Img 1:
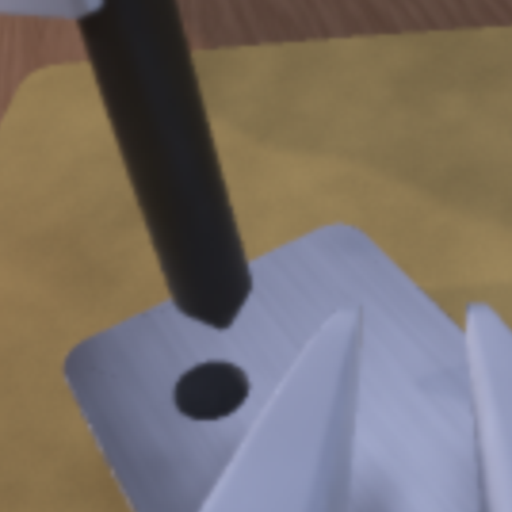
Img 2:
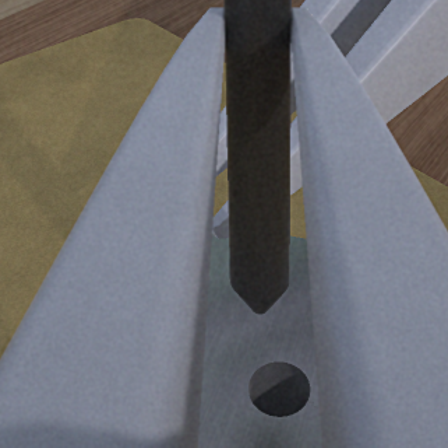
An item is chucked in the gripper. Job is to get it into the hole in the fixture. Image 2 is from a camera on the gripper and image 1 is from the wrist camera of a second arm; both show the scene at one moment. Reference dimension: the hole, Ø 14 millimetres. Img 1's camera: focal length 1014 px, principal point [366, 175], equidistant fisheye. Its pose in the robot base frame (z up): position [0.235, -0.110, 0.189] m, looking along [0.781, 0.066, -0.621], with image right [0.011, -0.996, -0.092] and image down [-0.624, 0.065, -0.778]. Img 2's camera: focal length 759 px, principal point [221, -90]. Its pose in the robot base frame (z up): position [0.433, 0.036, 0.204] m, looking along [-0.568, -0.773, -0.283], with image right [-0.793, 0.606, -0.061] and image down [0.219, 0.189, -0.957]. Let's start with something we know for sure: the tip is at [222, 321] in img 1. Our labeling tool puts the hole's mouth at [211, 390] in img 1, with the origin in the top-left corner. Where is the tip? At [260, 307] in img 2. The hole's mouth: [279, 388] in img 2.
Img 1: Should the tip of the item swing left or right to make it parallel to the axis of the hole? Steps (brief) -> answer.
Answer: Tip at [222, 321]
50 mm back along its center line: [145, 73]
If it were straight, that would be at [156, 65]
The difference has a component of 12.7 px left
At about 7.39 px/mm, that's 12.7 / 7.39 = 1.7 mm
Its top leans asin(1.7 / 50) = 2° that way, so its tip points right
Answer: left
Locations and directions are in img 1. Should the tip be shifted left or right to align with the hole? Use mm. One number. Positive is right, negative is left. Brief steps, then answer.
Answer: Tip at [222, 321], hole at [211, 390]
Gap along the axis ≈ 18.1 mm
Pushed straight in, it lands at [242, 390]
Its miss has a component of 29.6 px right
Scale that way ≈ 5.57 px/mm
Offset = 29.6 / 5.57 = 5.3 mm
Answer: -5.3
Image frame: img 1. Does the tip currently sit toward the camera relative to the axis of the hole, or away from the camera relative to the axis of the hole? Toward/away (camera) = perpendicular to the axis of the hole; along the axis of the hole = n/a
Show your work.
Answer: Img 1: tip at [222, 321], hole at [211, 390]
Img 2: tip at [260, 307], hole at [279, 388]
Let g be the gap along the axis, d the offset away from img 1's camera, and s the offset to the right in img 1
s ≈ 5.3 mm
In img 1 it looks 10.4 mm out along the axis: 0.66 g + 0.75 d - 0.02 s = 10.4
In img 2 it looks 15.4 mm out along the axis: 0.66 g - 0.64 d + 0.4 s = 15.4
Solving: g = 18.2 mm, d = -2.0 mm
Answer: toward
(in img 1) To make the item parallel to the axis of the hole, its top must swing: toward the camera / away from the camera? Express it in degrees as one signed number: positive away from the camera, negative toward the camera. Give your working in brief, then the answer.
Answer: If it were straight, the item would be seen about 45° from end-on
It's seen about 44° from end-on
Its top leans 45 - 44 = 1° toward the camera, so its tip points away from the camera
Answer: +1
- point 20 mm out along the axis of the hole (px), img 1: [187, 313]
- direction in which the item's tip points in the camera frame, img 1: [0.12, 0.76, 0.64]
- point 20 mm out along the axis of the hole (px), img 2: [275, 316]
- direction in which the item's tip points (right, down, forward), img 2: [0.02, 0.96, 0.28]
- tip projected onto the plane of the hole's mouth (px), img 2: [263, 371]
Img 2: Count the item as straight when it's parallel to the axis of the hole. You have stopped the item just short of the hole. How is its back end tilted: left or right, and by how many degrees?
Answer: Right, 2°
